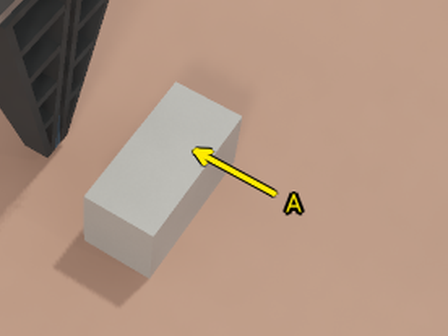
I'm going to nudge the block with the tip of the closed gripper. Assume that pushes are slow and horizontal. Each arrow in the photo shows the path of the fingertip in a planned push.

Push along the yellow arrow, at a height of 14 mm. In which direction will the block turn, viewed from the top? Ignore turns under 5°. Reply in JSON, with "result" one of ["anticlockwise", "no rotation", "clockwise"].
{"result": "anticlockwise"}
